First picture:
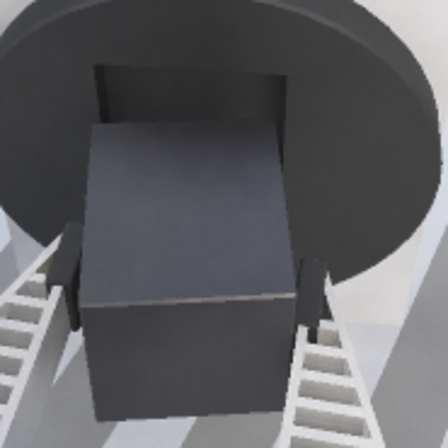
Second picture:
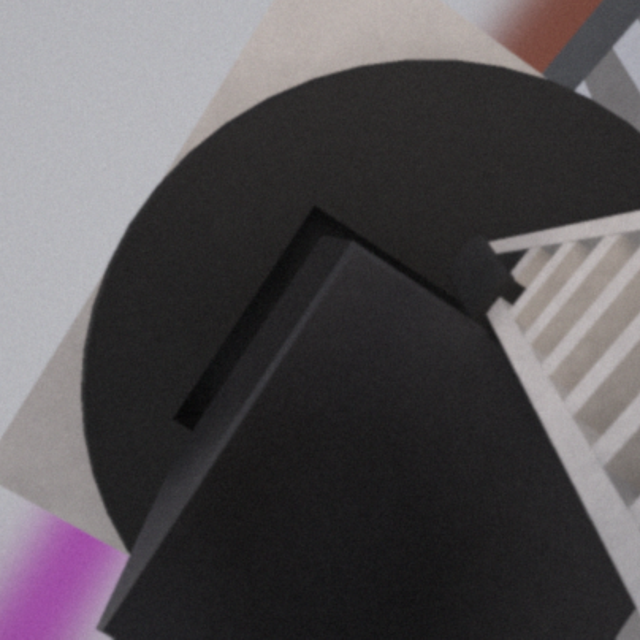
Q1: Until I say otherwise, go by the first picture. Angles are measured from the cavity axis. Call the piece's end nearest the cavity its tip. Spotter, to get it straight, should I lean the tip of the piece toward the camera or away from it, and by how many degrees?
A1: Toward the camera, 4.3°
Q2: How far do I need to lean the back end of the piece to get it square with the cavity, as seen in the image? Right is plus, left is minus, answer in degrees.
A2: -7.4°
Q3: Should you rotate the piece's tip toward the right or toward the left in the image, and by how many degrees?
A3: Toward the right, 7.4°
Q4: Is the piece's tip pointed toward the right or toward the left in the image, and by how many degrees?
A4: Toward the left, 7.4°
